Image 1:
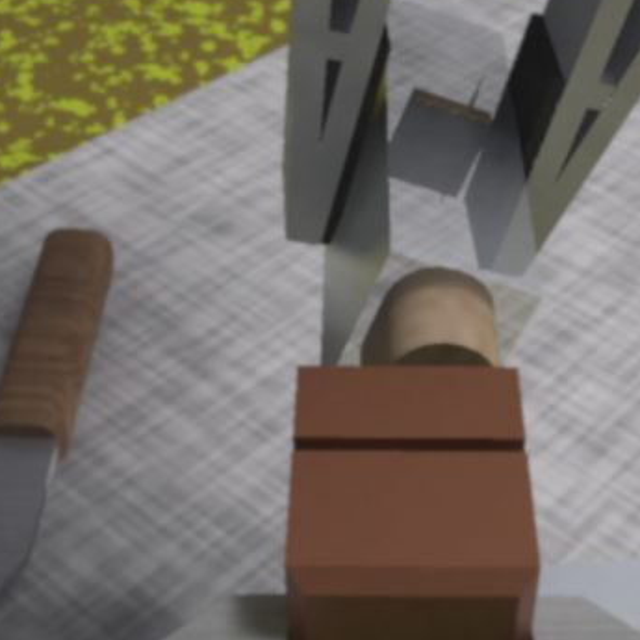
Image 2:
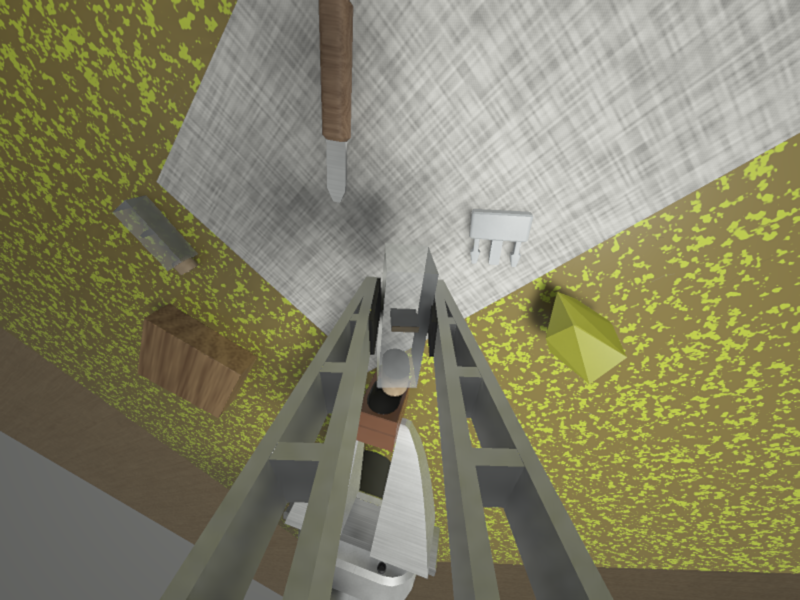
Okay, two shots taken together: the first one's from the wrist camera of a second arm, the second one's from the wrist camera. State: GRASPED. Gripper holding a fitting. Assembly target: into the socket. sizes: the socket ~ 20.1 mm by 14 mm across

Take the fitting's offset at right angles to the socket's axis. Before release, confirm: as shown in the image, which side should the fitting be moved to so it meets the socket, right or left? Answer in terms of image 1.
Left
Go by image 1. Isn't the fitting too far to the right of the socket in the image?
Yes
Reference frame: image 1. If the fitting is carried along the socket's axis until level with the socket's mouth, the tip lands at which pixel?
(432, 476)
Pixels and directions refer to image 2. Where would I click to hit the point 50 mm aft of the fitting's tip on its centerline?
(406, 285)
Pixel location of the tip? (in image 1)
(429, 406)
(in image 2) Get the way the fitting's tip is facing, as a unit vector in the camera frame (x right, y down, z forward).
[-0.12, 0.83, 0.54]
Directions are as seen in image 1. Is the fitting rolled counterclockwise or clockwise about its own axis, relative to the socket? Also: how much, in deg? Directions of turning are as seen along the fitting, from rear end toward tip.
counterclockwise, 20 degrees
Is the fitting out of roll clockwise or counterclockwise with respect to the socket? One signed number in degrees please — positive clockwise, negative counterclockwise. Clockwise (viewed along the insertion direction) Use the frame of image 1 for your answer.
-20
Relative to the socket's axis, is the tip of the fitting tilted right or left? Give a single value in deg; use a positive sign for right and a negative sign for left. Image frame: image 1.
0
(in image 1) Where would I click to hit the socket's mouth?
(404, 465)
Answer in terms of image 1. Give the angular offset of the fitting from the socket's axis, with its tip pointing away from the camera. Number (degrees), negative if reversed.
0
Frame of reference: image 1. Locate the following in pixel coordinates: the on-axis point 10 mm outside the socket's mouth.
(402, 391)
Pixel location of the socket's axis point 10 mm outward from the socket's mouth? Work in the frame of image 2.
(387, 380)
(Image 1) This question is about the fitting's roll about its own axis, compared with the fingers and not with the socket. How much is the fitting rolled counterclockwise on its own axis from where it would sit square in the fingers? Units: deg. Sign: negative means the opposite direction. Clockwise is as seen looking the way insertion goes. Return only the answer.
6
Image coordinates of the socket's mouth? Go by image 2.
(385, 394)
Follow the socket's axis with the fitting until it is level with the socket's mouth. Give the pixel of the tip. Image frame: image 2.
(392, 393)
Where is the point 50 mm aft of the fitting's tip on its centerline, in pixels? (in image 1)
(415, 129)
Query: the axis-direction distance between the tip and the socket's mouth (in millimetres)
9.4 mm
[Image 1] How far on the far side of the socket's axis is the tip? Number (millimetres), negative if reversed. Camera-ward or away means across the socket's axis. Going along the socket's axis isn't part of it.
1.6
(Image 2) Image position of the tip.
(393, 380)
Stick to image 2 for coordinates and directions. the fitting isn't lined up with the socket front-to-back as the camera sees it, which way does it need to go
forward, toward the camera
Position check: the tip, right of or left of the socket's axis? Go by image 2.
right
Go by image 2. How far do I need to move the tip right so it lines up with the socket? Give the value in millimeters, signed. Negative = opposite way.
-2.9
